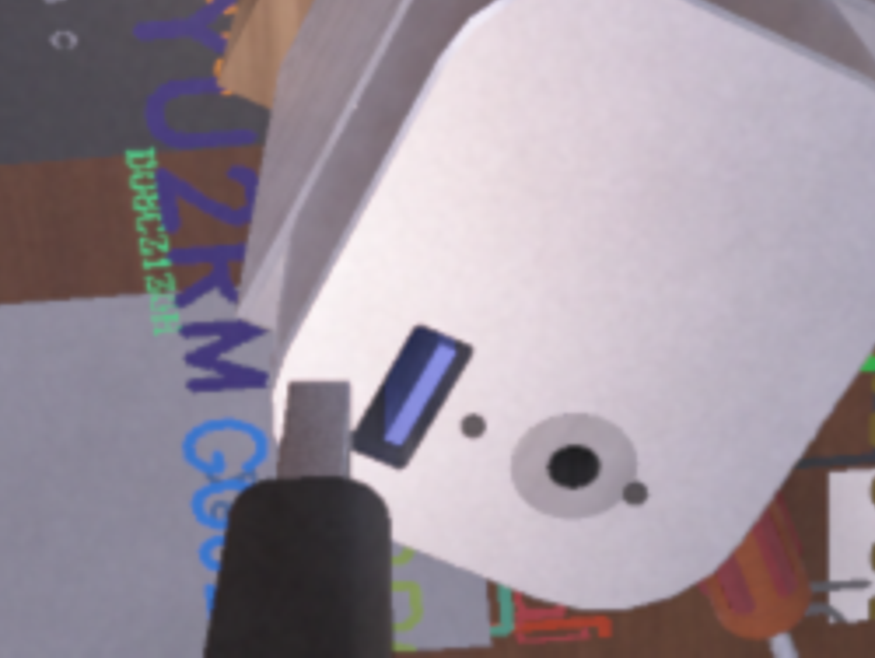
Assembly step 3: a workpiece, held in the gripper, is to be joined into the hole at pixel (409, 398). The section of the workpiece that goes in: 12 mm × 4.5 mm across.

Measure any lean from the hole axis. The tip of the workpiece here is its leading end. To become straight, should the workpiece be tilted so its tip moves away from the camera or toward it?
It should be tilted so its tip moves toward the camera.
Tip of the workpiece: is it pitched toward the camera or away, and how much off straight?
Away, 5.9°
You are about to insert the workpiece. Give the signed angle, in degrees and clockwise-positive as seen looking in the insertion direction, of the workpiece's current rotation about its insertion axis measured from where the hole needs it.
-26.7°
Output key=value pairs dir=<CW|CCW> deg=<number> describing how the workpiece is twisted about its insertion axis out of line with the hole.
dir=CCW deg=26.7
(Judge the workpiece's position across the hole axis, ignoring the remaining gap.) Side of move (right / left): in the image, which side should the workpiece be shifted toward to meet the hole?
Right
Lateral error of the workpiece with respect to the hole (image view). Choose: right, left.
Left
